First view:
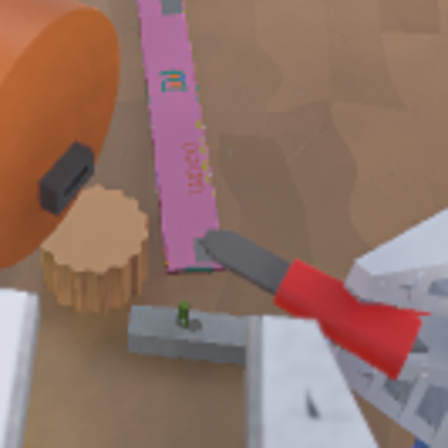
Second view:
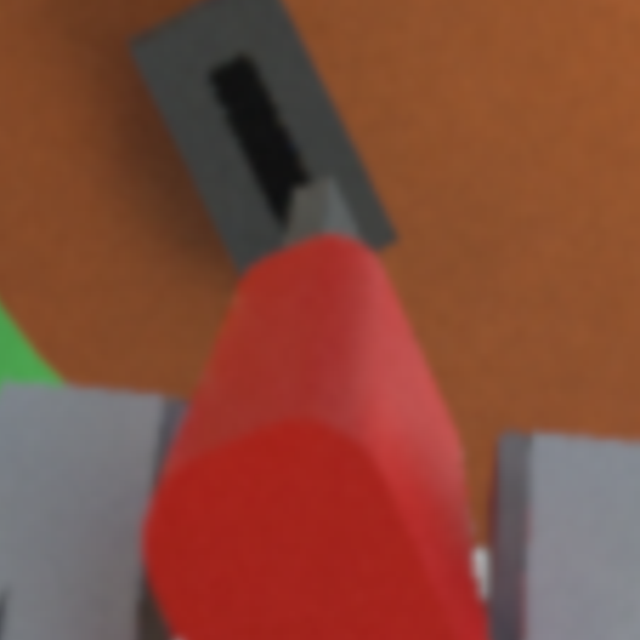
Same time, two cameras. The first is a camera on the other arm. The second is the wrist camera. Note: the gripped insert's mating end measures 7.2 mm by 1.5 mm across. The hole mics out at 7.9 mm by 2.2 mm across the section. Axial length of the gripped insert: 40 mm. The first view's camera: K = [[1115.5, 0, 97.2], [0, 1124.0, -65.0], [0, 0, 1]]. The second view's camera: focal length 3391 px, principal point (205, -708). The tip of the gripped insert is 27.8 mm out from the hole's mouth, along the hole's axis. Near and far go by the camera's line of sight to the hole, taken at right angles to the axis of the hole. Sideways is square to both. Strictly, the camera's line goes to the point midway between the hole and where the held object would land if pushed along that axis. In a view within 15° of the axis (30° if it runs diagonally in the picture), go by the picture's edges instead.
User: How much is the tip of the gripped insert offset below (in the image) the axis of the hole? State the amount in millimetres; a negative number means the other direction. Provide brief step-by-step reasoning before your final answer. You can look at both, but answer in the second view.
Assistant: Tip at (356, 252), hole at (265, 145)
Gap along the axis ≈ 27.8 mm
Pushed straight in, it lands at (297, 147)
Its miss has a component of 2.4 px toward the bottom of the picture
Scale that way ≈ 23.32 px/mm
Offset = 2.4 / 23.32 = 0.1 mm
=> 0.1
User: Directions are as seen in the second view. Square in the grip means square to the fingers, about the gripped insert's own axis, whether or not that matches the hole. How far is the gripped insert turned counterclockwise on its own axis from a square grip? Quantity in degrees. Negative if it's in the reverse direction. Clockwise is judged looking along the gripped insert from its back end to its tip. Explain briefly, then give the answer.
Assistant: Across its tip, its midline runs from (347, 256) to (365, 248)
Square in the fingers, that would run from (346, 251) to (365, 253)
So it's rolled about 29° counterclockwise
=> 29
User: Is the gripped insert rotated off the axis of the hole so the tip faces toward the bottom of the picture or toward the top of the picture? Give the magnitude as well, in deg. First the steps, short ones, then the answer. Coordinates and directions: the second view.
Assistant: Tip at (356, 252)
30 mm back along its center line: (334, 528)
If it were straight, that would be at (458, 436)
The difference has a component of 92.7 px toward the bottom of the picture
At about 38.2 px/mm, that's 92.7 / 38.2 = 2.4 mm
Its back end leans asin(2.4 / 30) = 5° that way, so its tip points toward the top of the picture
=> Up, 5 degrees
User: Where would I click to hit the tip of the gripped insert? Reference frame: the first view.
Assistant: (204, 235)
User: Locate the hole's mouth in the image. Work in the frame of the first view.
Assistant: (75, 182)
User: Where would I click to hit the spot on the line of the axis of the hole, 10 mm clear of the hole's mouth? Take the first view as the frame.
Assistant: (119, 203)
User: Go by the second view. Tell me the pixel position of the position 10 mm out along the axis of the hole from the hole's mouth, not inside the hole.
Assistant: (281, 178)
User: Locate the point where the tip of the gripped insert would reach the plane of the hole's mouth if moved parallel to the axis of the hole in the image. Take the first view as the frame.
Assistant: (77, 175)
